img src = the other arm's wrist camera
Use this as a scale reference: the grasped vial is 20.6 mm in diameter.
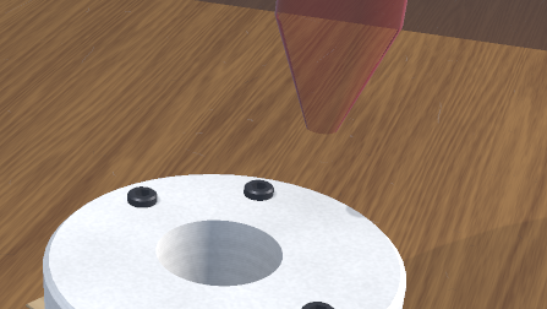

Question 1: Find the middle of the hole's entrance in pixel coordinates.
[219, 251]
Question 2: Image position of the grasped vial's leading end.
[321, 128]
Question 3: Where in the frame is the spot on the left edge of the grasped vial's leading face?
[306, 127]
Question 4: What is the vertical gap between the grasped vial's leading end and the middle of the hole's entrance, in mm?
19.0 mm
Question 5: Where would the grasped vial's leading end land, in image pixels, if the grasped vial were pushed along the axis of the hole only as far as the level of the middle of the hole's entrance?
[310, 226]
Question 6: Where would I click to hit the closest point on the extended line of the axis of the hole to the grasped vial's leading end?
[225, 151]
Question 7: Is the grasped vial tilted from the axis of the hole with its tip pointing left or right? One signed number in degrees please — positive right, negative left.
-2
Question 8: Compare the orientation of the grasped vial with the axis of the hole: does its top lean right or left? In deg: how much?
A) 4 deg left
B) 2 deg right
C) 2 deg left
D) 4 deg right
B
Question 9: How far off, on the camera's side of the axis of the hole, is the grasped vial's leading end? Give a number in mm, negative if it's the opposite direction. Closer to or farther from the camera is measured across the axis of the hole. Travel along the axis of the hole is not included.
-11.2
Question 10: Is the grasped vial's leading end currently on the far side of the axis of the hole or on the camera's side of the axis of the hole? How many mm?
Far side, 11.2 mm
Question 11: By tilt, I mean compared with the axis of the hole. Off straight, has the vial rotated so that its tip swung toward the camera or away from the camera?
Toward the camera
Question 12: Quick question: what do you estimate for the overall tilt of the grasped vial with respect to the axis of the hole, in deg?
7 deg
